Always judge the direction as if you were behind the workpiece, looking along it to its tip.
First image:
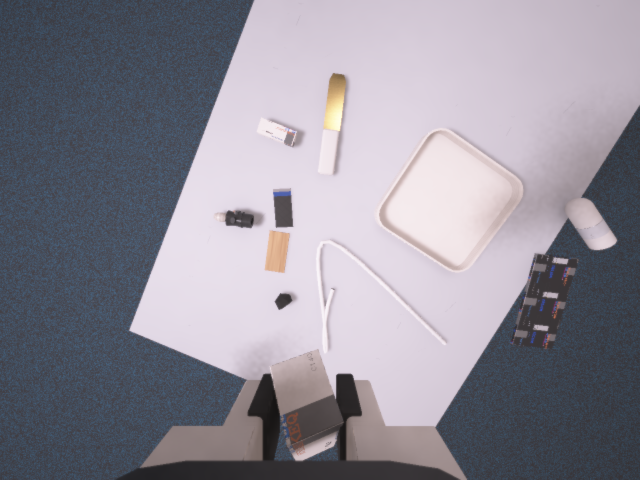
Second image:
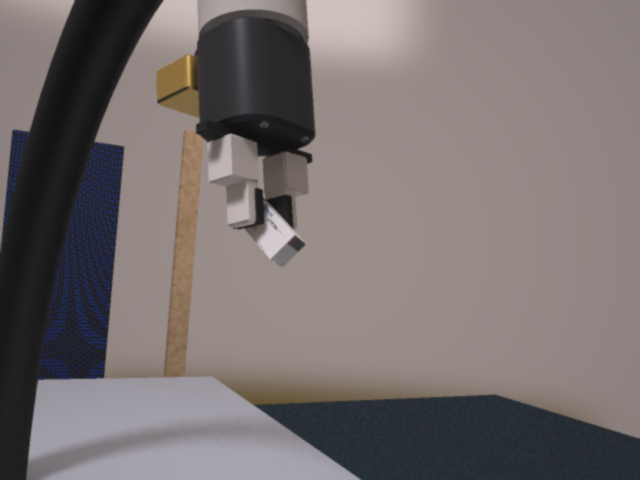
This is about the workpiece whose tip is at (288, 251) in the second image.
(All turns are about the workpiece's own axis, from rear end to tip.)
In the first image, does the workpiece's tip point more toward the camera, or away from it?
Away
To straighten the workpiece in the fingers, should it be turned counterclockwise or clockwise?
Clockwise
